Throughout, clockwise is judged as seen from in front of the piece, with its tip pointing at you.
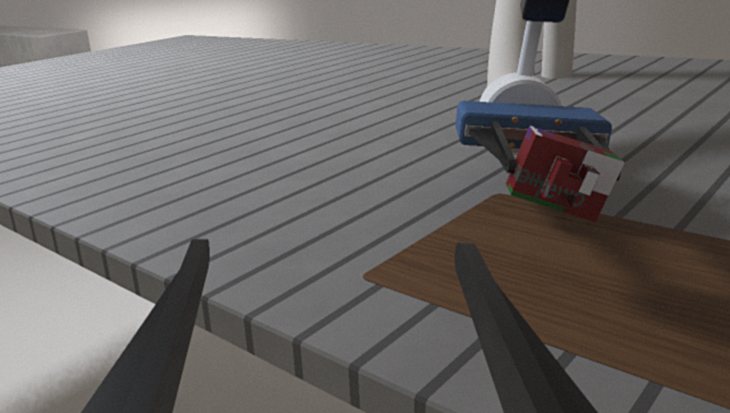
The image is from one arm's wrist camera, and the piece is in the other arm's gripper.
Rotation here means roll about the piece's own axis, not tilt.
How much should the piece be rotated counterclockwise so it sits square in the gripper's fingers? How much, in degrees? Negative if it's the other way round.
14

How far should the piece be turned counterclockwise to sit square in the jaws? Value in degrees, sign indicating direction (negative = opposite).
14
